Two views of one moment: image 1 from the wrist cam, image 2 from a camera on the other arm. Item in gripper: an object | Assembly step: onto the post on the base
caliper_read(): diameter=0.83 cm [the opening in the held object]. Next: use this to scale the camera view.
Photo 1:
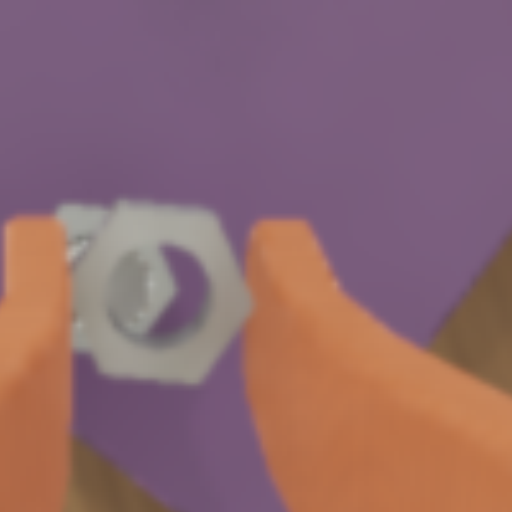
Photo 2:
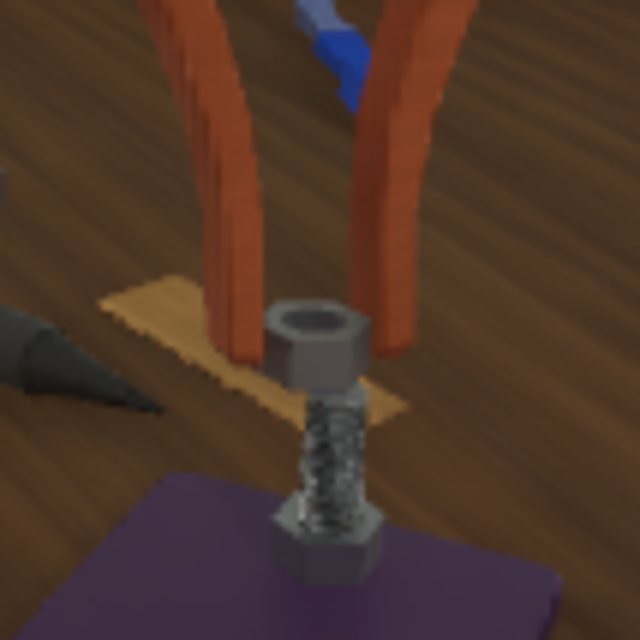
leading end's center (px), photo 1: (155,284)
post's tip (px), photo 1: (105,286)
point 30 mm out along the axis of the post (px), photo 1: (126,299)
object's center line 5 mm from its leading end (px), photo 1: (157,292)
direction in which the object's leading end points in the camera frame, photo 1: [0.01, -0.05, 1.00]
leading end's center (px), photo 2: (310,371)
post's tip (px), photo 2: (338,391)
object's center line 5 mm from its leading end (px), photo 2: (313,334)
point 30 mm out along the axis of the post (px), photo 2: (354,170)
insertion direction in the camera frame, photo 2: [-0.10, 0.83, 0.54]
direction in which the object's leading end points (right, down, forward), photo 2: [-0.09, 0.89, 0.45]
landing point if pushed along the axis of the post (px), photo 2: (309,394)
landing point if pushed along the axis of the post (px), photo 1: (152,283)
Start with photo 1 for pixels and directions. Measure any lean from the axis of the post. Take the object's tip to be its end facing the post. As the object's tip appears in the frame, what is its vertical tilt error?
Tip tilted up
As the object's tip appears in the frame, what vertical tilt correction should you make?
Tip tilted down
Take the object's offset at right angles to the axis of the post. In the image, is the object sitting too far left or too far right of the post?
Right
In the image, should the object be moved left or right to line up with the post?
Left
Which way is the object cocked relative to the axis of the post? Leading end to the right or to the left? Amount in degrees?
right, 2°
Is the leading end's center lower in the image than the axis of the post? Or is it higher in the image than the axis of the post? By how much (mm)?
higher, 0.2 mm
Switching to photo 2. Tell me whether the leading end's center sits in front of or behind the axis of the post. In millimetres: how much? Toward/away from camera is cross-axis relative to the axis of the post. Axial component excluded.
in front, 1.3 mm
